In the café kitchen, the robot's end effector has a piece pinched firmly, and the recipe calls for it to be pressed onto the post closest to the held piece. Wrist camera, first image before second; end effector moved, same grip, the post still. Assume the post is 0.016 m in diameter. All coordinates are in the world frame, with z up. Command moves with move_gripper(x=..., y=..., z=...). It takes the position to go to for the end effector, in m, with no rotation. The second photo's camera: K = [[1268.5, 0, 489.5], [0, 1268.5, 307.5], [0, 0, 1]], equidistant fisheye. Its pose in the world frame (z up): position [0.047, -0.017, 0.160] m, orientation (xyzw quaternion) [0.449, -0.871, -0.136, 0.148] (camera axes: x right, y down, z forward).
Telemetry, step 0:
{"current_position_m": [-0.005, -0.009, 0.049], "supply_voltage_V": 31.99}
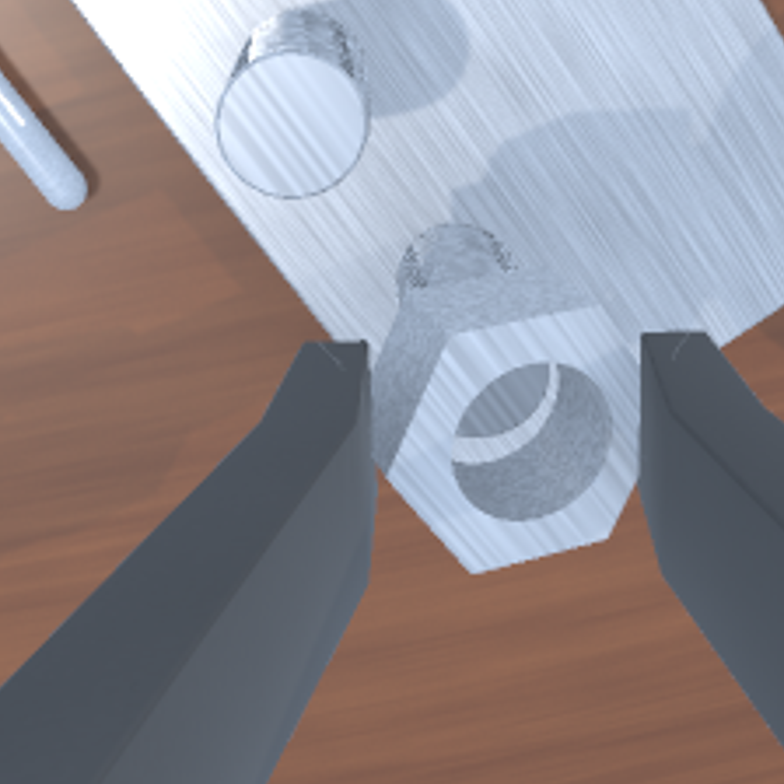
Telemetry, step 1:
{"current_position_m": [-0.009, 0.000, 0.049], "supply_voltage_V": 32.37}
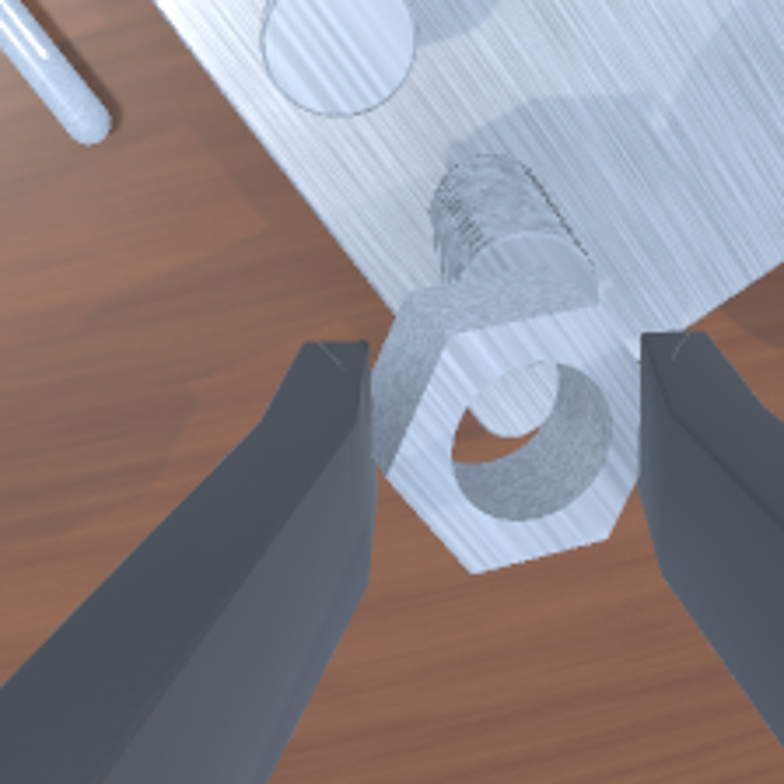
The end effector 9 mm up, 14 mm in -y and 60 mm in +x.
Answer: move_gripper(x=0.051, y=-0.014, z=0.058)
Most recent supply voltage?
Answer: 32.37 V
